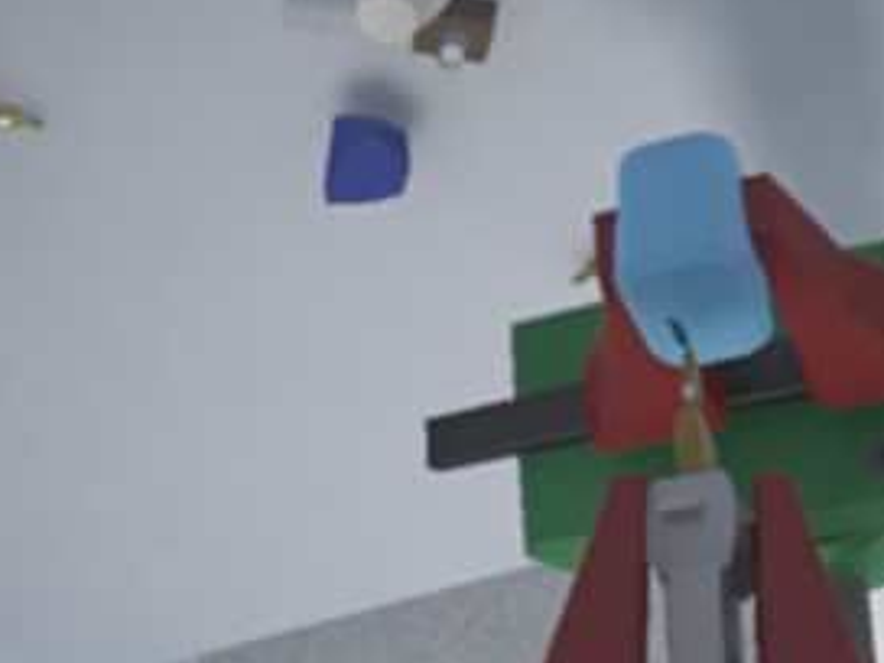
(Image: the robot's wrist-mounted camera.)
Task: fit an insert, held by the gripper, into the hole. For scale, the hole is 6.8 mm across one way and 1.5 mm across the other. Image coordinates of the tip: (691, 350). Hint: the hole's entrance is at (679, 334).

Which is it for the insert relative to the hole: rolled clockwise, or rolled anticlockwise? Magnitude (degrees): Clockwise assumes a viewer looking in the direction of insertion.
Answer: Unclear from this view: somewhere between 10° clockwise and 18° anticlockwise. I'd look again from closer, or from another side.
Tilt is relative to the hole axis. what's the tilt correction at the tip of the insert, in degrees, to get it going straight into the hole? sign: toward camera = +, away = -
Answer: +3°
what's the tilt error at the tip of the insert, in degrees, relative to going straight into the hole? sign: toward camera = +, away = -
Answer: -3°
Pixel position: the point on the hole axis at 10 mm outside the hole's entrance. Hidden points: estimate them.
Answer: (682, 403)
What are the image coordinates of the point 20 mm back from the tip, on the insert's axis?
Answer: (699, 495)
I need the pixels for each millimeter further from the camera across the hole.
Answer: 5.1
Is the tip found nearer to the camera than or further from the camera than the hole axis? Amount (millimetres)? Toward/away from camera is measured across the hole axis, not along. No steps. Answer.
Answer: 0.7 mm nearer
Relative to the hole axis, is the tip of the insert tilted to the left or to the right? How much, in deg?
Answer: 0°
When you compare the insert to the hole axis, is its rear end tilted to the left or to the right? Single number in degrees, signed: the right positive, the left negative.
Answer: 0
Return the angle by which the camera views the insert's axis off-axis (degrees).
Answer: 50
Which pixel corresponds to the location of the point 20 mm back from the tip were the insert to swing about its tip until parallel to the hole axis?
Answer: (699, 500)
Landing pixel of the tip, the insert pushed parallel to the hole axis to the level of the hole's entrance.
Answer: (690, 330)
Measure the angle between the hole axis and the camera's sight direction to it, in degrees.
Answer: 52
